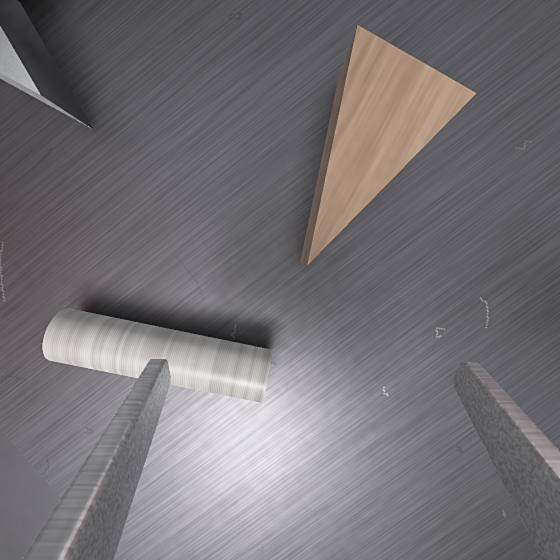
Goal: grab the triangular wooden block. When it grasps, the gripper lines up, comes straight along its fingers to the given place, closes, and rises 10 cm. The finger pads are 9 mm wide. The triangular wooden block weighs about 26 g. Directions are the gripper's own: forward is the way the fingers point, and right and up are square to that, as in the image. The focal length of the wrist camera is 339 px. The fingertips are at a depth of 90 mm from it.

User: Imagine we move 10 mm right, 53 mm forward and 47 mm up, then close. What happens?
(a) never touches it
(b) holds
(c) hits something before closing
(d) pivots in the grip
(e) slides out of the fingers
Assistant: b

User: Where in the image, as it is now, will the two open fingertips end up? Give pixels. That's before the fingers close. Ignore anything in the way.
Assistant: (222, 149) and (452, 152)

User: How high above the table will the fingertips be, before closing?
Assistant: 20 mm

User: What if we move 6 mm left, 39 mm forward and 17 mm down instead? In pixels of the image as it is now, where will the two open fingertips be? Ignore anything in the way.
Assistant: (188, 328) and (384, 330)

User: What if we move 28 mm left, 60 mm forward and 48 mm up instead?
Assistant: (114, 138) and (334, 141)

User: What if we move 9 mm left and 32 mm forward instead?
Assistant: (170, 300) and (389, 303)

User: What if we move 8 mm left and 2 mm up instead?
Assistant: (138, 363) and (429, 366)
